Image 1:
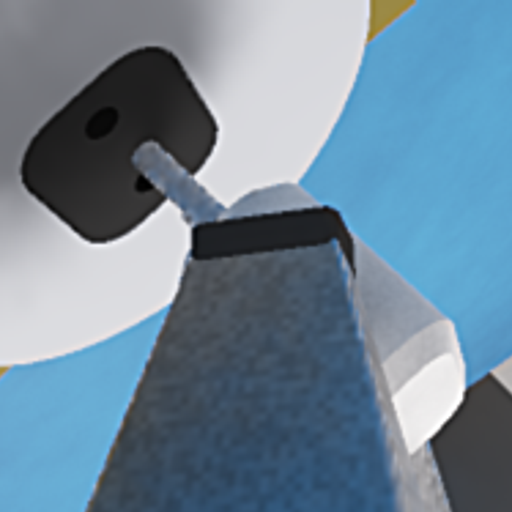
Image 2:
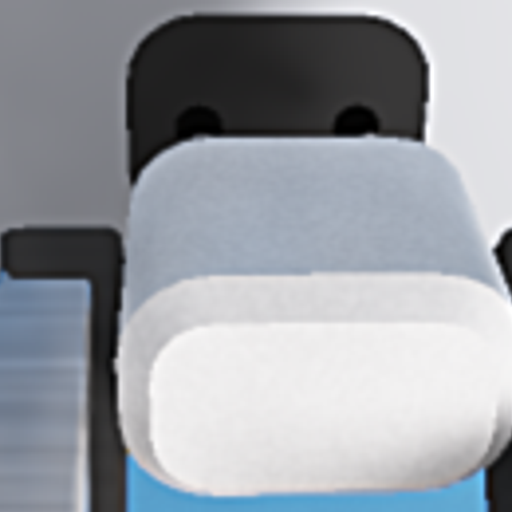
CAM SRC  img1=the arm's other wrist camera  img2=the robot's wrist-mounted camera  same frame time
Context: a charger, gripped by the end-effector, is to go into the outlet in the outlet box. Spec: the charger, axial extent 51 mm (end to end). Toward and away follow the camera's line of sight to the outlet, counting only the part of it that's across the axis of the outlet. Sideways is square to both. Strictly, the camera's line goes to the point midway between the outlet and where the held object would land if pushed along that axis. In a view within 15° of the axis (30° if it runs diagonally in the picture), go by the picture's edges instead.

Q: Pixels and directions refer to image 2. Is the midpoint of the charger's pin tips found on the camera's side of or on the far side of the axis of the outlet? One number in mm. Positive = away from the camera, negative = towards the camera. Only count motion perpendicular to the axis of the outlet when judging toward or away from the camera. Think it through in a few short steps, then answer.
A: Image 2: tip at (285, 149), outlet at (278, 126)
Image 1: tip at (168, 182), outlet at (127, 152)
Let g be the gap along the axis, d the offset away from image 2's camera, and s the offset to the right in image 2
s ≈ 0.3 mm
In image 2 it looks 2.7 mm out along the axis: 0.43 g + 0.9 d = 2.7
In image 1 it looks 7.4 mm out along the axis: 0.81 g + 0.11 d + 0.58 s = 7.4
Solving: g = 9.1 mm, d = -1.3 mm
=> -1.3
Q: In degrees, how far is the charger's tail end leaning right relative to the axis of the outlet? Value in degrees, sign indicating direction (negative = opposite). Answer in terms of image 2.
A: -1
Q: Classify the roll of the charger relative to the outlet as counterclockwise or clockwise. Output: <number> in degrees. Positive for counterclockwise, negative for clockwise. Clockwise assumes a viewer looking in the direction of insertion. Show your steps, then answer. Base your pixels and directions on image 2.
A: Across its tip, its midline runs from (183, 150) to (387, 149)
Matched to the outlet, that would run from (183, 149) to (387, 150)
So it's rolled about 1° counterclockwise
=> +1
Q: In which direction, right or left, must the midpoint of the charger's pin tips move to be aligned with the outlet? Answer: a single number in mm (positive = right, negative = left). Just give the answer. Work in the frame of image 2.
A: -0.3
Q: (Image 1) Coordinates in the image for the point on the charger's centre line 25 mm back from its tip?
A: (278, 287)
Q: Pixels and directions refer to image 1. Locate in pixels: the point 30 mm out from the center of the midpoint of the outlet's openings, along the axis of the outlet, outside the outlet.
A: (248, 280)
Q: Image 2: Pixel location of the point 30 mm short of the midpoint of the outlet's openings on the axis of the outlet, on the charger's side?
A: (304, 252)
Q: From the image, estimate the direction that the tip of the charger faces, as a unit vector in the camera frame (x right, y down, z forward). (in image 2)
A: [-0.01, -0.57, 0.82]
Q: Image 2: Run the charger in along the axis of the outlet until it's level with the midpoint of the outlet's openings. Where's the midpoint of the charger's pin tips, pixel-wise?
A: (278, 116)
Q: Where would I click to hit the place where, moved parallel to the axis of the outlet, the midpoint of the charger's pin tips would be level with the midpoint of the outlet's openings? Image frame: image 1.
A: (133, 146)
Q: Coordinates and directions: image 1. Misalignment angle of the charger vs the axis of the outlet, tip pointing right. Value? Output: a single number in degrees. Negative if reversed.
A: -2
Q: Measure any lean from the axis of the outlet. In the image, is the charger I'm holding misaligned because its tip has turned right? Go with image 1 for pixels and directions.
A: No
